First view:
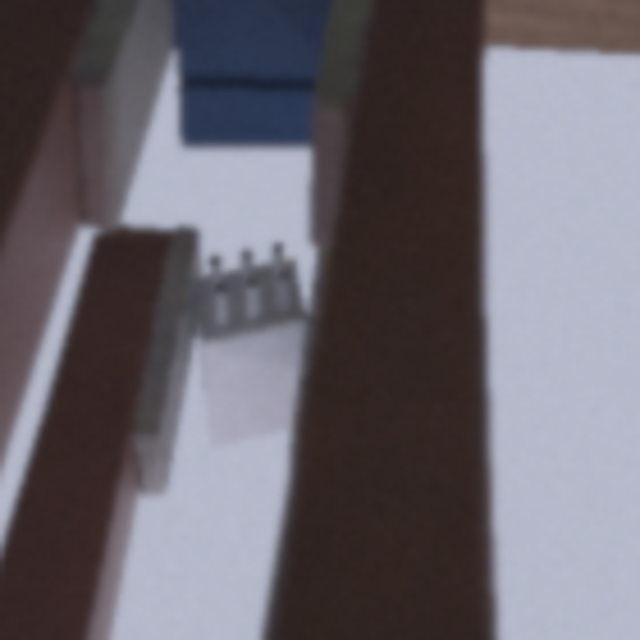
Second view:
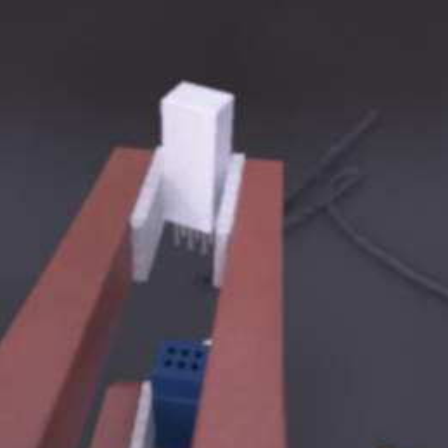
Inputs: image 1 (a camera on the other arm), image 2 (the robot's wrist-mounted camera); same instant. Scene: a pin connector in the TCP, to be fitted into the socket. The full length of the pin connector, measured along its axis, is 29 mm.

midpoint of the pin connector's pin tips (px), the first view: (249, 267)
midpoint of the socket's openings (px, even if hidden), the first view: (261, 105)
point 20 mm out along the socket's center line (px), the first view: (261, 263)
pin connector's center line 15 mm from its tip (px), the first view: (251, 345)
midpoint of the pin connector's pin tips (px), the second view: (194, 242)
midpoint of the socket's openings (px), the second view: (183, 358)
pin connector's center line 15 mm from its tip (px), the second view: (196, 170)
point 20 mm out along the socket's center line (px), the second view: (181, 288)
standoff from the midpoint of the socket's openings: 27.1 mm
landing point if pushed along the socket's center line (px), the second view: (195, 339)
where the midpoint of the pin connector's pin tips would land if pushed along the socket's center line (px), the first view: (247, 57)
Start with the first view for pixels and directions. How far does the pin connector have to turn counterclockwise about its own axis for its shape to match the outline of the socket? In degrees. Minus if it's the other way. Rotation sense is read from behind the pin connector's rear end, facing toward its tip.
13
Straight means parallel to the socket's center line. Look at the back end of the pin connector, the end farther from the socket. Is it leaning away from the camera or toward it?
Away
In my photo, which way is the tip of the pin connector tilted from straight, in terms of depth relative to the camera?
Toward the camera
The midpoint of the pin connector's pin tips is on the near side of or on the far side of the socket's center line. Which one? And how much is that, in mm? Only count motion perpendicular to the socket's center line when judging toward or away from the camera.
4.2 mm to the far side
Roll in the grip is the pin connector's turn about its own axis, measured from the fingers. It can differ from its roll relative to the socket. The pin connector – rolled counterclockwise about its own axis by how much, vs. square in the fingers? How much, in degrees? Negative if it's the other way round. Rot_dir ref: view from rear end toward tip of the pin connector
-18
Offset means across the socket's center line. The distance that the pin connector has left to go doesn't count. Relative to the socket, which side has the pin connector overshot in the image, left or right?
Left
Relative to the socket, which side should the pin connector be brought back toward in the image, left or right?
Right
